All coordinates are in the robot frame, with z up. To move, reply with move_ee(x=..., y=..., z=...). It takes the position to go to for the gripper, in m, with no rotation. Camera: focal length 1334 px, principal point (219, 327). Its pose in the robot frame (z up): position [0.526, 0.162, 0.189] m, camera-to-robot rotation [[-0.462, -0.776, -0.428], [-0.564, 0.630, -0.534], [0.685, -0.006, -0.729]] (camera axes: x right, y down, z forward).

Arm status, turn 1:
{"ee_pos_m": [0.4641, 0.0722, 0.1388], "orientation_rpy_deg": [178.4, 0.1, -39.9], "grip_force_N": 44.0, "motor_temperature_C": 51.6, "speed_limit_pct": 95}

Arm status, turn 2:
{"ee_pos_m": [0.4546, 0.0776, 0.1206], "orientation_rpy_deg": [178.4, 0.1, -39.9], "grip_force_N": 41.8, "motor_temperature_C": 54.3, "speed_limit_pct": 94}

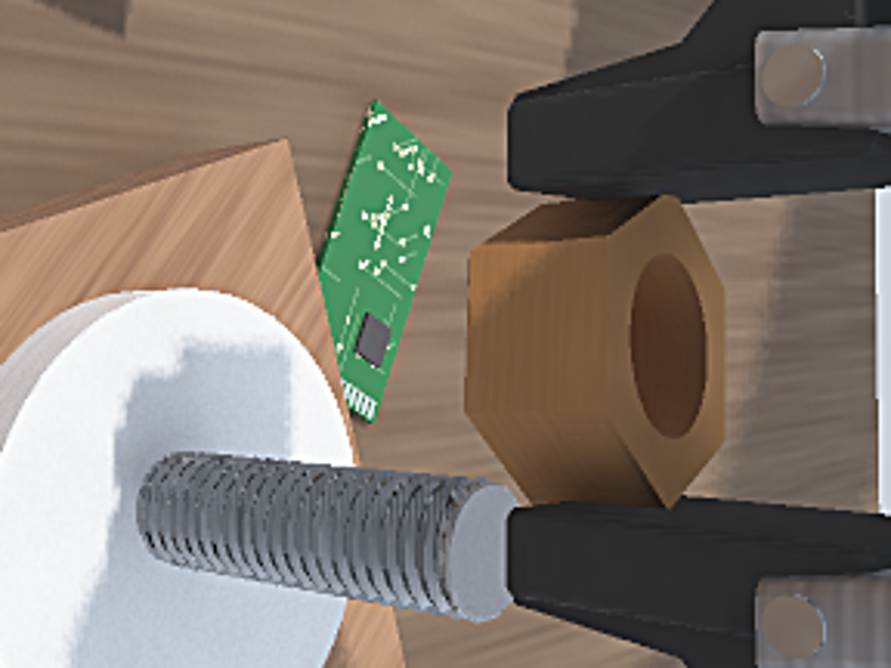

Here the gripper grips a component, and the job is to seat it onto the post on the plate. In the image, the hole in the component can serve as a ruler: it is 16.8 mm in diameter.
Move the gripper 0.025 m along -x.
move_ee(x=0.4296, y=0.0776, z=0.1206)
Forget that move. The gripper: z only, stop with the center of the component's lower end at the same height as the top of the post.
move_ee(x=0.4546, y=0.0776, z=0.1072)
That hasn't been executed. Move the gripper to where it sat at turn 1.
move_ee(x=0.4641, y=0.0722, z=0.1388)
